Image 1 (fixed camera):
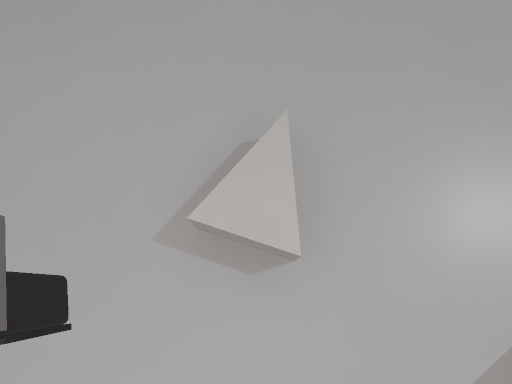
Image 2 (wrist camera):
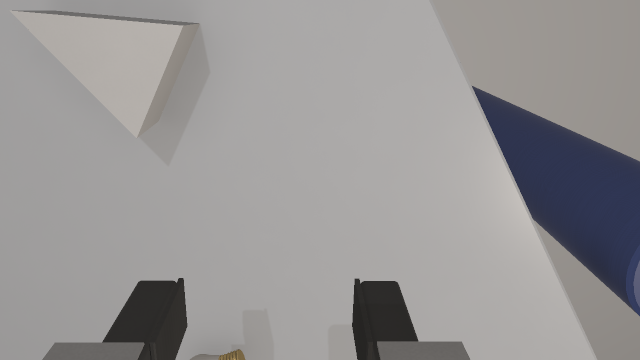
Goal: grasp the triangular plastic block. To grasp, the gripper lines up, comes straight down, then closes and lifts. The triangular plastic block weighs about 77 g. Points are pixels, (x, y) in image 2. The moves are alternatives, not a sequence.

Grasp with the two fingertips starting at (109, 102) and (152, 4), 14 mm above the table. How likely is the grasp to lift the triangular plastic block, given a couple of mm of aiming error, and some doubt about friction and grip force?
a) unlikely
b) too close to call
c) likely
c

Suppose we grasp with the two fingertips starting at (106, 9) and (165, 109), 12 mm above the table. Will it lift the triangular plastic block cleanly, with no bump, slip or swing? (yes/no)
no

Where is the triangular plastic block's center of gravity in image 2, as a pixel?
(125, 56)
